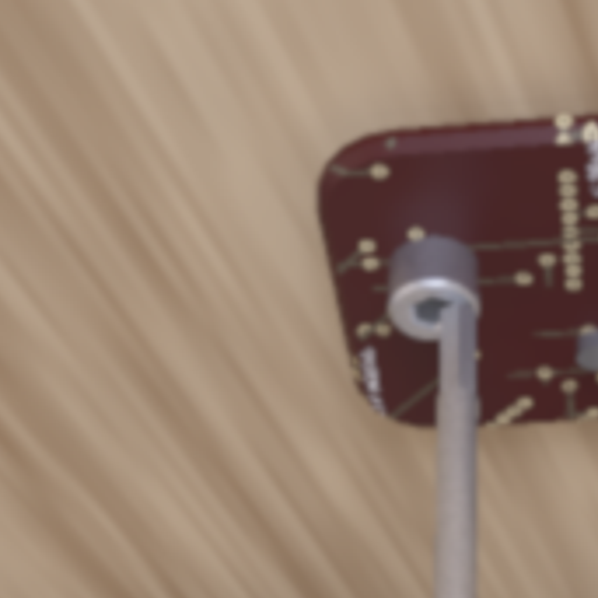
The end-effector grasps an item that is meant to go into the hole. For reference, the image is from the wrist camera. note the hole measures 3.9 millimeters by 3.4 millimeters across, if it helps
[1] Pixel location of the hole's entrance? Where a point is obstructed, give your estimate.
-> [433, 313]

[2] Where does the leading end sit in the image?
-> [458, 314]

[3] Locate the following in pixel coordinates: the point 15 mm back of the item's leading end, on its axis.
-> [457, 446]

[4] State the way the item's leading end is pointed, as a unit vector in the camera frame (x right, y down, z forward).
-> [0.01, -0.85, 0.52]

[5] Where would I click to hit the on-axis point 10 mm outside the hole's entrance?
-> [433, 405]

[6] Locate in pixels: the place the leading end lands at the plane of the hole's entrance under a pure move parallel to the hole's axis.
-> [458, 312]

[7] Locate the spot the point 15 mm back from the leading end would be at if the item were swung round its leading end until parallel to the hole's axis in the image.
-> [459, 454]

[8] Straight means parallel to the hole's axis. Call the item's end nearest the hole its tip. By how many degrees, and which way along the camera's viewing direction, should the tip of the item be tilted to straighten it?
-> 4° toward the camera

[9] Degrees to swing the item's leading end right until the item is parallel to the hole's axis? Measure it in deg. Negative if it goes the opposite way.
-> -1

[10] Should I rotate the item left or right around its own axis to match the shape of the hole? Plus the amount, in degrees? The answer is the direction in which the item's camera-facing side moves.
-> Unclear from this view: probably between 33° left and 2° left. I'd look again from closer, or from another side.
